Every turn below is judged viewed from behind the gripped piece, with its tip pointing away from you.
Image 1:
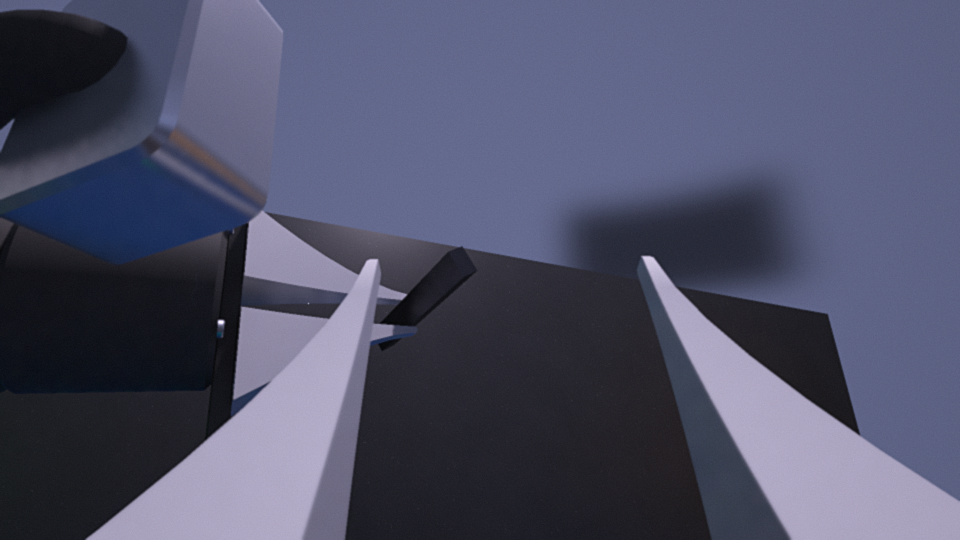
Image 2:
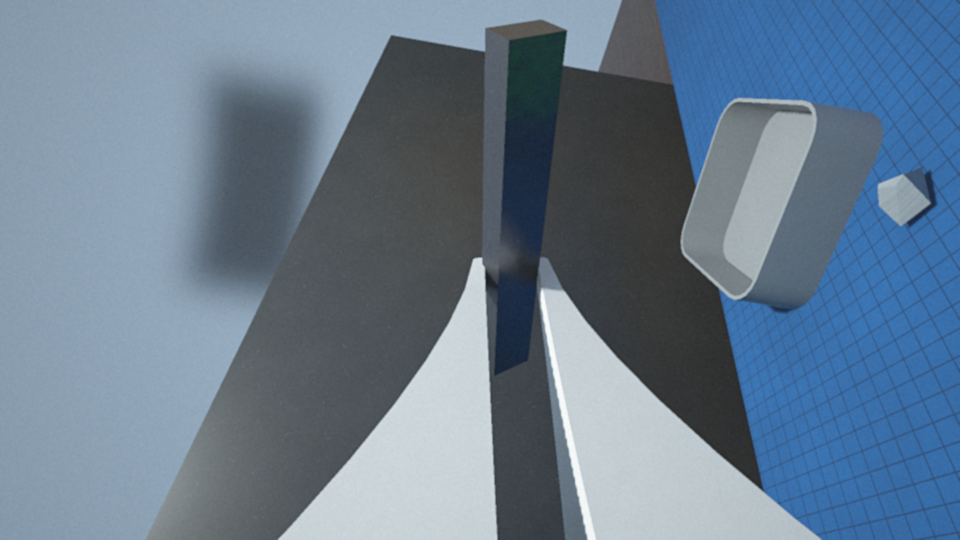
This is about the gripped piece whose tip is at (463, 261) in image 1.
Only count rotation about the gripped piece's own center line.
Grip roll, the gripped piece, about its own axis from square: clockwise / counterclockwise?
Clockwise
